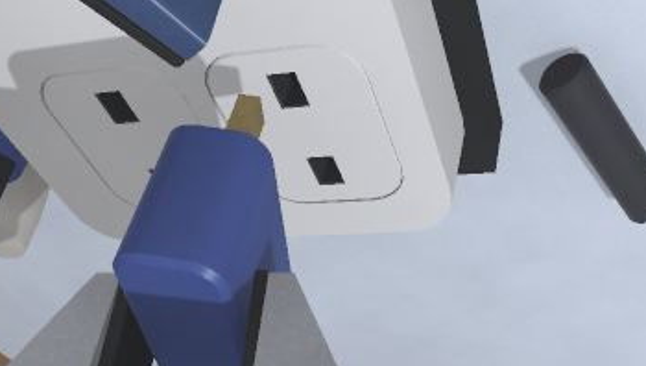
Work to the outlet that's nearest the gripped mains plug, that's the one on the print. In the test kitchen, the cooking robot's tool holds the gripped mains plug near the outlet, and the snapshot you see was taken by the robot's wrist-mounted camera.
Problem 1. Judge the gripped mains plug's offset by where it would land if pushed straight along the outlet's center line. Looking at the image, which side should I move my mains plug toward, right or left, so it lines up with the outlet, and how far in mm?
Right, 8 mm
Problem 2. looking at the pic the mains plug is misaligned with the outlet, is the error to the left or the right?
to the left
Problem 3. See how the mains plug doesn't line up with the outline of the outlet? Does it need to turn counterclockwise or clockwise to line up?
counterclockwise
